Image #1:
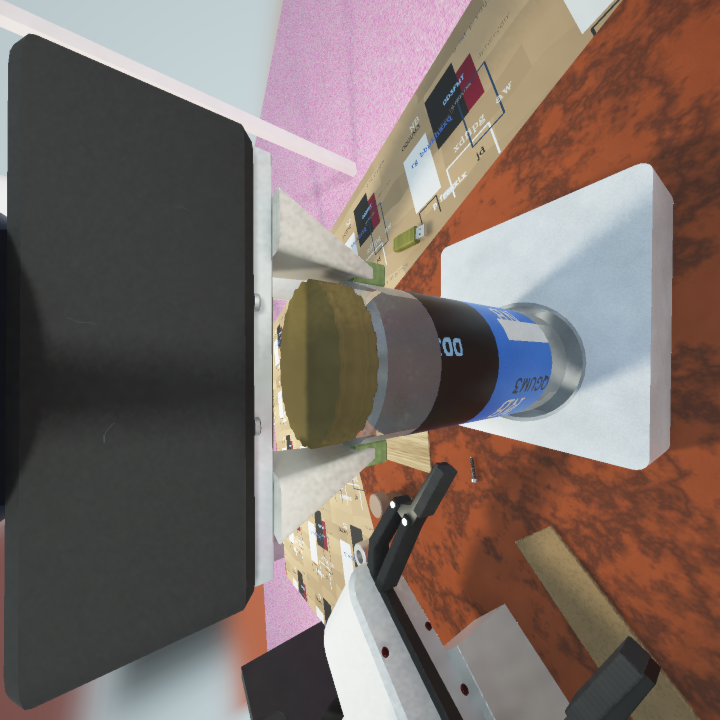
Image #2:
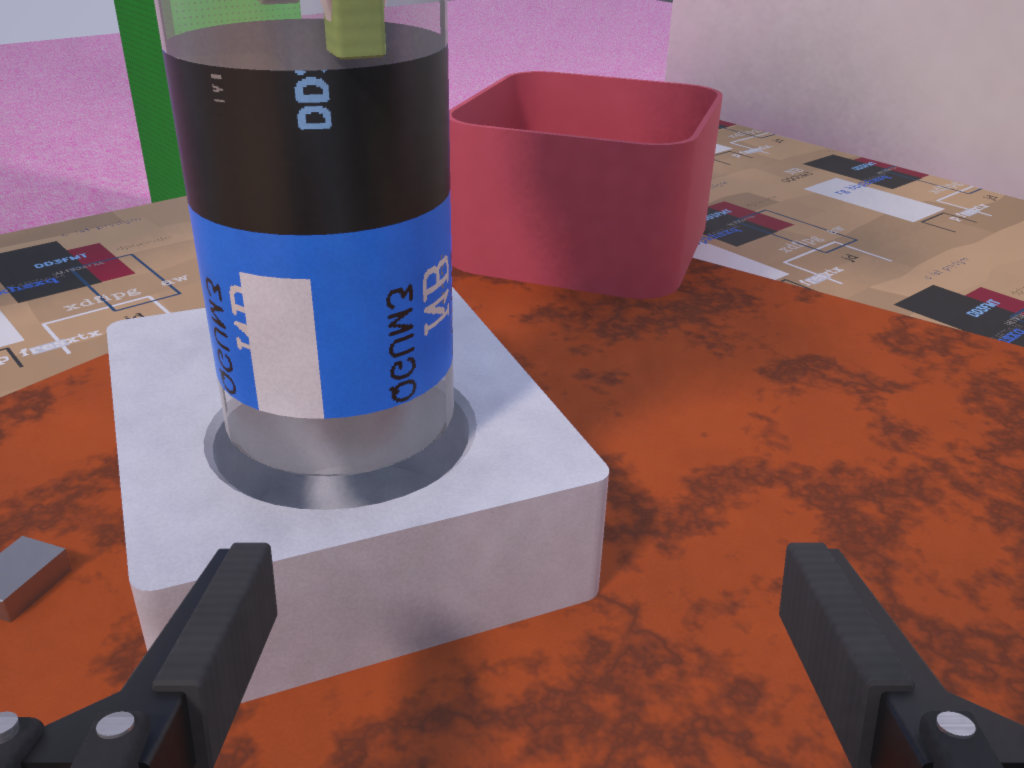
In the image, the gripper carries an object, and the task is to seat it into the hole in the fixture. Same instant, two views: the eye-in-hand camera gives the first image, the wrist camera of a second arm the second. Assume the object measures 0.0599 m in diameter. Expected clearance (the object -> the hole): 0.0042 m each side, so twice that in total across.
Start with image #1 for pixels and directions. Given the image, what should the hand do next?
It's lined up and straight, so slide it straight in.
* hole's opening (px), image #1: (512, 361)
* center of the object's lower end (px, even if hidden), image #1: (509, 361)
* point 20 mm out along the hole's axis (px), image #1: (493, 362)
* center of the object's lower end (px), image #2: (342, 414)
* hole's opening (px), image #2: (343, 426)
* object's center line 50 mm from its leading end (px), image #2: (326, 238)
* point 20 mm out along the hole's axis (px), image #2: (337, 361)
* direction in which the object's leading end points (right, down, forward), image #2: [-0.02, 0.86, 0.51]
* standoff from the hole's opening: 3.8 mm
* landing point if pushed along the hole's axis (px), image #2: (343, 426)
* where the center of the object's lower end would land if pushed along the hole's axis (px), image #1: (512, 361)
